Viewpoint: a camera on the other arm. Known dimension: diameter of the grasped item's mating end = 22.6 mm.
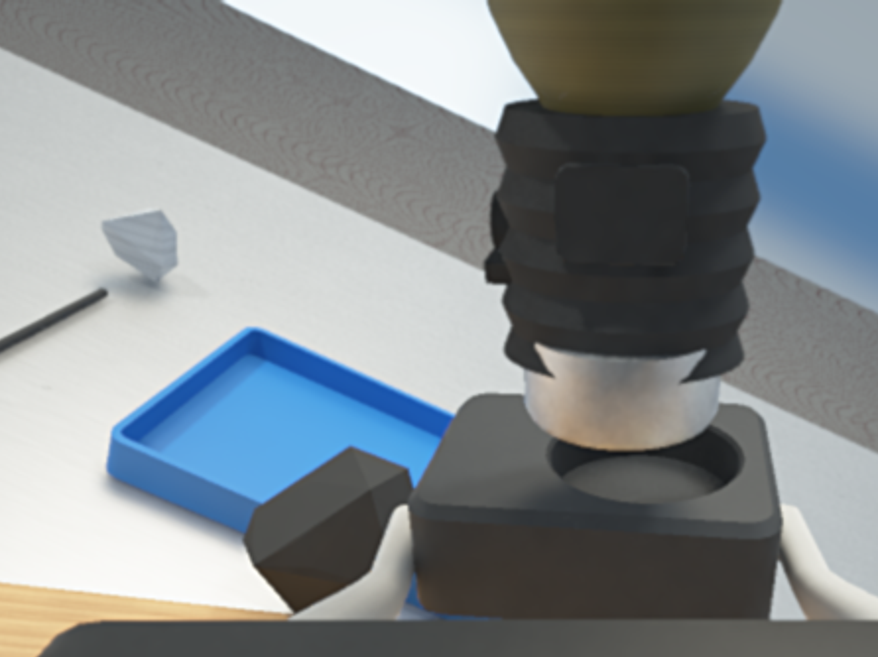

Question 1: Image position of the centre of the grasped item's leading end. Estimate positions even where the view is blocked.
(620, 407)
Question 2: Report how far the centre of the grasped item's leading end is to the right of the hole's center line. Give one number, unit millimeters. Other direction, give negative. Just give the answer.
-3.2
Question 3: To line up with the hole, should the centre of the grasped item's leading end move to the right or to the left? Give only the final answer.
Right
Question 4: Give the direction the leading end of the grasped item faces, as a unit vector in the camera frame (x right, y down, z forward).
[0.00, 0.87, 0.49]
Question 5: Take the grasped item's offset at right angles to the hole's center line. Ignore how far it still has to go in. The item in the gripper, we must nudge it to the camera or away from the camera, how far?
Away from the camera, 11.6 mm.
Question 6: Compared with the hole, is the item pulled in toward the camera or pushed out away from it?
Pulled in
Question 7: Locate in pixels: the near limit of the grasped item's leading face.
(617, 449)
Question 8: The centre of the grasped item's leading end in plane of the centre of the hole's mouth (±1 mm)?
No
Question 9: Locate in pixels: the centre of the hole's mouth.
(644, 452)
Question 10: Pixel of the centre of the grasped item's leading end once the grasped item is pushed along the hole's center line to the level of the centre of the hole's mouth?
(618, 494)
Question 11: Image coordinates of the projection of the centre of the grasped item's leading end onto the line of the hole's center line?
(648, 371)
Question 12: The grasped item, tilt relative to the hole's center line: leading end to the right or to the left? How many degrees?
0°
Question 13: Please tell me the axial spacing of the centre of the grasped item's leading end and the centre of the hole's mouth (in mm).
11.9 mm
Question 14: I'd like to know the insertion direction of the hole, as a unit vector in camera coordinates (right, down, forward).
[0.01, 0.87, 0.48]
